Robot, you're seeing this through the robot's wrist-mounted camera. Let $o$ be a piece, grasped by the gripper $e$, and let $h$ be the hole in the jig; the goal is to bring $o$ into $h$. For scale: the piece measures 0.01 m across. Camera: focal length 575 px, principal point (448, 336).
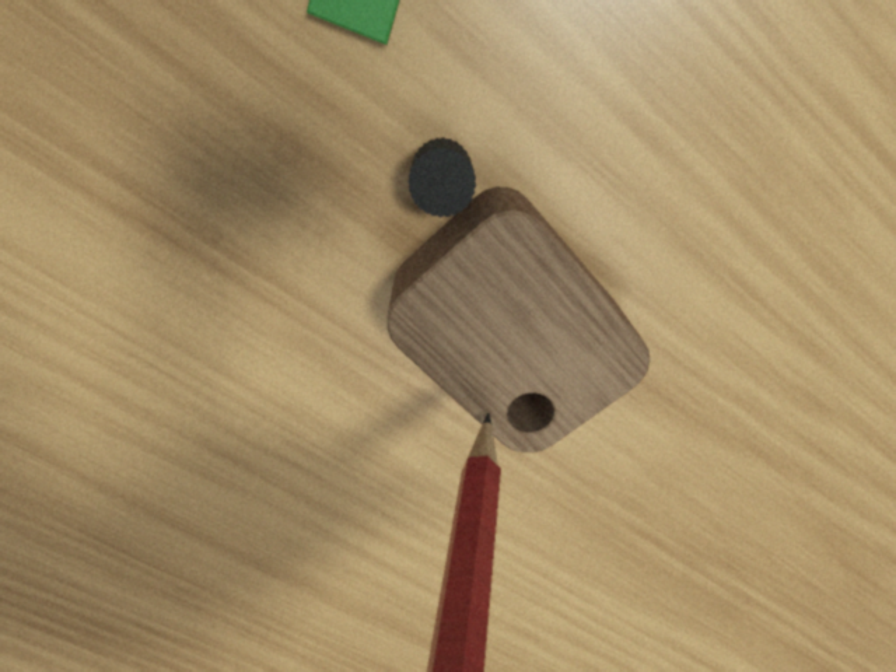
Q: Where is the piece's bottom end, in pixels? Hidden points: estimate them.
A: (488, 414)
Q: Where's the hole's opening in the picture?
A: (530, 413)
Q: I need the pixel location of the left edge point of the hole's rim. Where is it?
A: (507, 418)
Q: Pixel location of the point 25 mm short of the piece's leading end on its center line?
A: (480, 475)
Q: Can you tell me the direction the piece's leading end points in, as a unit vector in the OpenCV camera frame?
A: [0.14, -0.47, 0.87]
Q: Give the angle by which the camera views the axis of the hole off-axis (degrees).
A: 35
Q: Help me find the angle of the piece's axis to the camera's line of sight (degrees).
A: 36
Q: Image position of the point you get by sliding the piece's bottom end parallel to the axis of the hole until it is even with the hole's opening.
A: (488, 412)
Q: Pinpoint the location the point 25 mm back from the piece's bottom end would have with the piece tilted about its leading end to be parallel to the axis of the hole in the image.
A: (496, 473)
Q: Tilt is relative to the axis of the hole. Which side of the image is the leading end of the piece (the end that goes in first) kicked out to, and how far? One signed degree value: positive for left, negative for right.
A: -9°
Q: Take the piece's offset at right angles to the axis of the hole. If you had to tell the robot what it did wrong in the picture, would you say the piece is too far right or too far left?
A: I'd say it's too far left.
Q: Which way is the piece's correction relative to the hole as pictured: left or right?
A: Right
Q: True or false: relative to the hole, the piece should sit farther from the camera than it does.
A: True
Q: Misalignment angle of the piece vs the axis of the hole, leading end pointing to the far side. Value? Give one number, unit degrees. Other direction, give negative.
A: 0
